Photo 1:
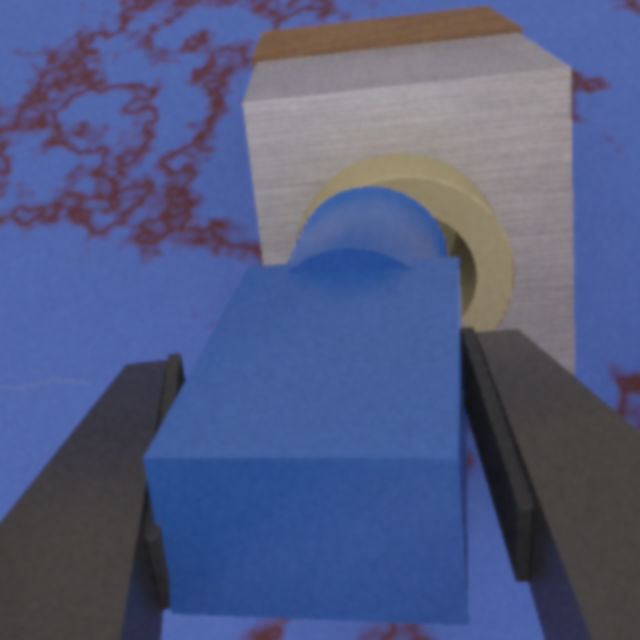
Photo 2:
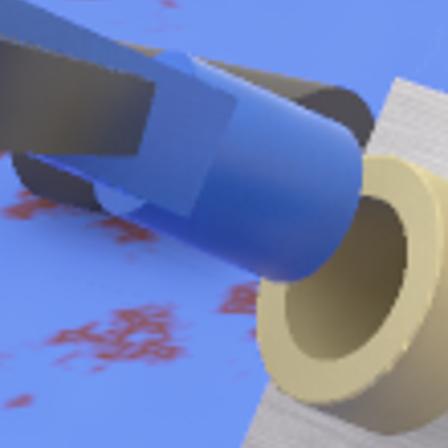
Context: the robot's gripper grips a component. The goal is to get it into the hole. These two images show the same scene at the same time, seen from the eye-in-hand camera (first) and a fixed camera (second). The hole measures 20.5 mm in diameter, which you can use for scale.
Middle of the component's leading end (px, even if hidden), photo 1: (372, 255)
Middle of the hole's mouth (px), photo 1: (404, 280)
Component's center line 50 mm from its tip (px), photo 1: (325, 457)
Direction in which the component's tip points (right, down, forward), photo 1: [0.19, -0.34, 0.92]
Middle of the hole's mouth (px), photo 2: (345, 278)
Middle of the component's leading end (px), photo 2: (312, 206)
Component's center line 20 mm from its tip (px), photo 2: (175, 145)
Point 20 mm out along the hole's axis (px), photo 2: (221, 223)
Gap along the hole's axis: 5.3 mm
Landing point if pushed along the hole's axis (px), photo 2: (344, 220)
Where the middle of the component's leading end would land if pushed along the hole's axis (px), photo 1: (369, 242)

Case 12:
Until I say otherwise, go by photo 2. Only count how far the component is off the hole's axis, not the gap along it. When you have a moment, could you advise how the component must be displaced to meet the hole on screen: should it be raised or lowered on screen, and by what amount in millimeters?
Lowered, 6.2 mm

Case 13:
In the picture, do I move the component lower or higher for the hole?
Move it lower in the picture.

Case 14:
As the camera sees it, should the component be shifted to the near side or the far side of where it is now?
the near side

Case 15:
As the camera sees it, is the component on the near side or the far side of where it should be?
the far side

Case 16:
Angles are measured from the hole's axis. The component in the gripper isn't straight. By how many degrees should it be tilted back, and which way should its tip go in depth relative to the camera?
8.0°, tip away from the camera
